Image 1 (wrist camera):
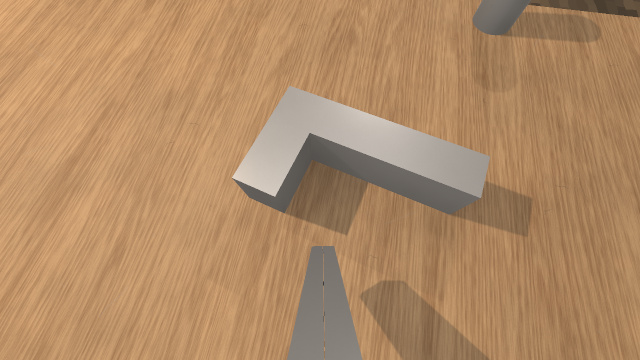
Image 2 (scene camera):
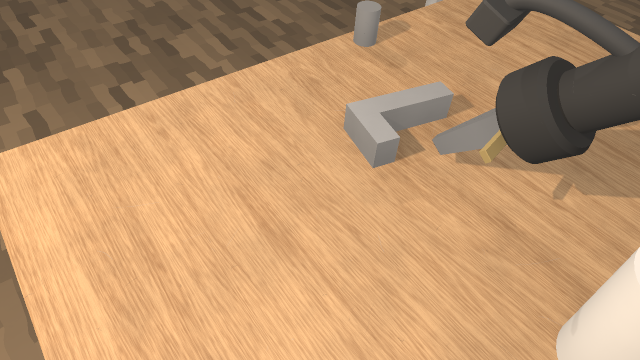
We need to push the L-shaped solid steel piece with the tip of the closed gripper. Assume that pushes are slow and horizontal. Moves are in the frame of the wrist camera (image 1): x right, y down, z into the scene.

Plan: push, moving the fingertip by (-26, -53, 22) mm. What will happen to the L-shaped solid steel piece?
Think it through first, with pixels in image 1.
The push goes from (323, 260) to (276, 152).
In image 1, it goes mostly up.
The center of mass is at (346, 155). Projected to the push's height, it's at (348, 146).
The push's line passes left of the center of mass.
Pushing up, left of the center of mass, turns it clockwise.
Answer: It slides, and turns clockwise by about 20° (seen from above).

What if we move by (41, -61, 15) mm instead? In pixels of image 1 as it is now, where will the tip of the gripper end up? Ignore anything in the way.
(400, 136)

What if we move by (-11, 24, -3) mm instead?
(299, 314)

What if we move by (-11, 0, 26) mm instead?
(303, 245)

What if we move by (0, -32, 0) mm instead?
(323, 192)

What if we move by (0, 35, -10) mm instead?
(323, 348)
